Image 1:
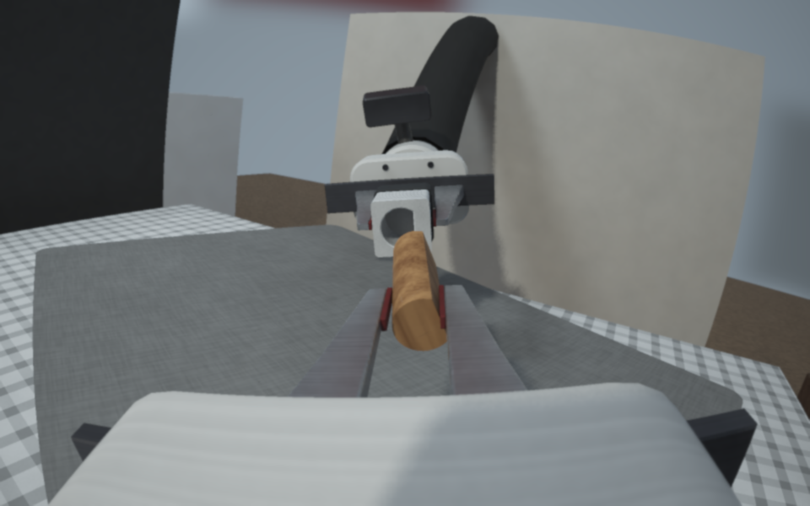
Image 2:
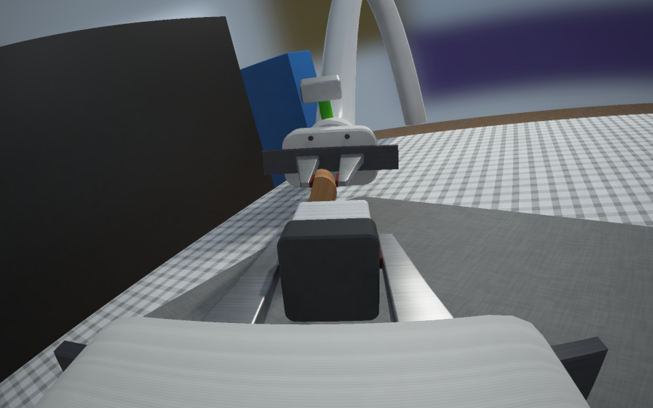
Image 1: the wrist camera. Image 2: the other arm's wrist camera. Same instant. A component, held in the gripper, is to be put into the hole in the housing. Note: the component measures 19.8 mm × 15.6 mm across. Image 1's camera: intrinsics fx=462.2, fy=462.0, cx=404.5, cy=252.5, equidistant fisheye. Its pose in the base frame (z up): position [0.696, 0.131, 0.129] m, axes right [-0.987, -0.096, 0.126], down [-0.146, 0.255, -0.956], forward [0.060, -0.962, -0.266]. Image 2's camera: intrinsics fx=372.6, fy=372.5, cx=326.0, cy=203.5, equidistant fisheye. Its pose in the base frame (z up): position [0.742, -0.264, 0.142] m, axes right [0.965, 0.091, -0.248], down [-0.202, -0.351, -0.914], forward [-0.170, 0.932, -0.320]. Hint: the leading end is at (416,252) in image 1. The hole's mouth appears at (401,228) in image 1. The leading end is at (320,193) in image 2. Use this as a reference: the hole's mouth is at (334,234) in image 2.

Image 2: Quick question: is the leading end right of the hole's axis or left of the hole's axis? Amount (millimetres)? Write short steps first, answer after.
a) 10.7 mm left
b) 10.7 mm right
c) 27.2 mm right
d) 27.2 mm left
Leading end at (320,193), hole at (334,234)
Gap along the axis ≈ 56.3 mm
Pushed straight in, it lands at (311,226)
Its miss has a component of 23.7 px left
Scale that way ≈ 2.21 px/mm
Offset = 23.7 / 2.21 = 10.7 mm
Final answer: a
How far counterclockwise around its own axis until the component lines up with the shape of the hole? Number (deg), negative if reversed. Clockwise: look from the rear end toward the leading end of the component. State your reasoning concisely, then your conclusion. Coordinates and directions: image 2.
Across its leading end, its midline runs from (307,190) to (332,196)
Matched to the hole, that would run from (307,193) to (333,192)
So it's rolled about 17° counterclockwise
Final answer: -17
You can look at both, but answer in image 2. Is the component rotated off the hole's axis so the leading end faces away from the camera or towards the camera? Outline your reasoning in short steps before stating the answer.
Leading end at (320,193)
50 mm back along its center line: (321,183)
If it were straight, that would be at (325,174)
The difference has a component of 8.8 px away from the camera
At about 1.34 px/mm, that's 8.8 / 1.34 = 6.6 mm
Its rear end leans asin(6.6 / 50) = 8° that way, so its leading end points towards the camera
Final answer: towards
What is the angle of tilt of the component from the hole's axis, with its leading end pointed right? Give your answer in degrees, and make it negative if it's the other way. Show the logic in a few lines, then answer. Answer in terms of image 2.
Leading end at (320,193)
50 mm back along its center line: (321,183)
If it were straight, that would be at (325,174)
The difference has a component of 2.1 px left
At about 1.38 px/mm, that's 2.1 / 1.38 = 1.5 mm
Its rear end leans asin(1.5 / 50) = 2° that way, so its leading end points right
Final answer: 2
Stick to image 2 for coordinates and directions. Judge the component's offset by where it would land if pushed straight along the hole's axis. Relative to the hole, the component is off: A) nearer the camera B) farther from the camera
A
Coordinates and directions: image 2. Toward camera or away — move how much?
1.6 mm away from the camera.
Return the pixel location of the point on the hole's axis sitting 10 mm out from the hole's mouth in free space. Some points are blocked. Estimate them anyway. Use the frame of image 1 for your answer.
(400,233)
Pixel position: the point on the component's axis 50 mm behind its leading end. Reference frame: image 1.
(422,317)
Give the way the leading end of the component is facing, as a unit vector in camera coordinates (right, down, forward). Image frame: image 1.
[-0.02, -0.42, 0.91]
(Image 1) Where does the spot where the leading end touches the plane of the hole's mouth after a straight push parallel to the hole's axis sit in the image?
(419,220)
